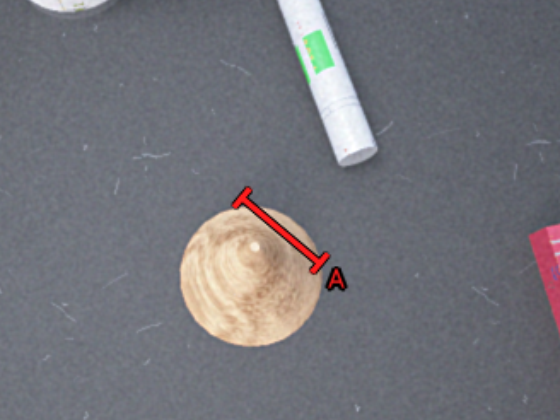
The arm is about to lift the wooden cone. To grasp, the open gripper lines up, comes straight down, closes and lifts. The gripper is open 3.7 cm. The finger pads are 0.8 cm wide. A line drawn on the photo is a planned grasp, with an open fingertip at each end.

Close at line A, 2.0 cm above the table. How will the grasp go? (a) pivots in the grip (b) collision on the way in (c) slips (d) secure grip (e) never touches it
c
